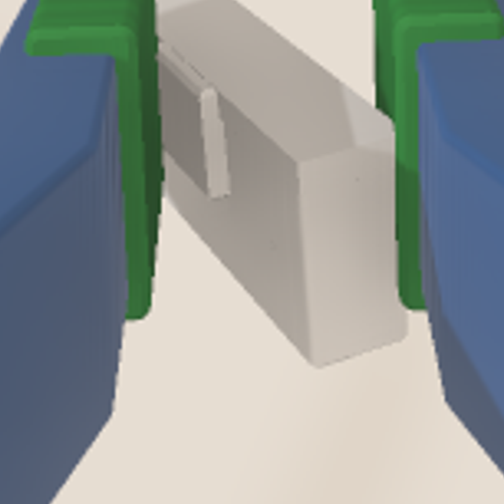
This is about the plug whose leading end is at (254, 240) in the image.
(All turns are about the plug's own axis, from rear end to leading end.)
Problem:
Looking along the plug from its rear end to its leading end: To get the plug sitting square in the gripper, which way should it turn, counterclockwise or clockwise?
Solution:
Clockwise
